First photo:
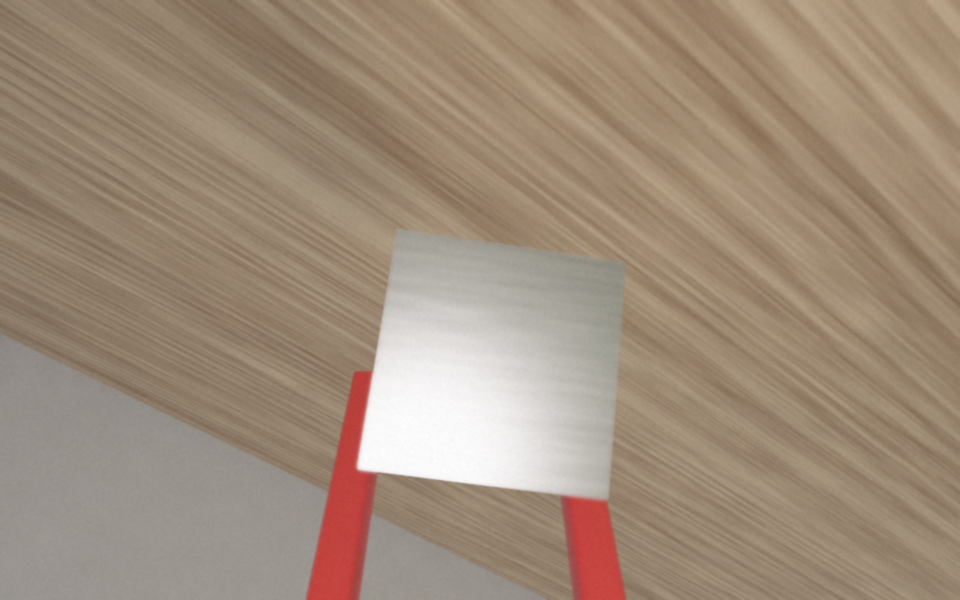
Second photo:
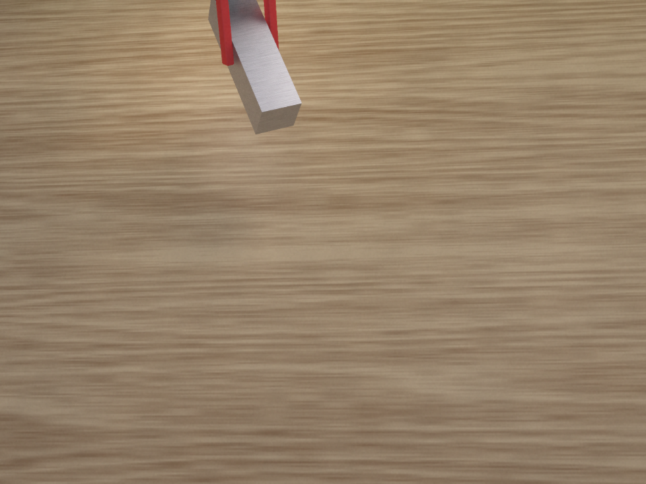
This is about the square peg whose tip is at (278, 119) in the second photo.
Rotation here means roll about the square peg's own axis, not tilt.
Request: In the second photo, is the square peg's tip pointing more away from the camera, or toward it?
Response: toward
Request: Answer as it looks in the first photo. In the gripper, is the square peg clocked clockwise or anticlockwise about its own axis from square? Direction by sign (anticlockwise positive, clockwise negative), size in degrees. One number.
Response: -7
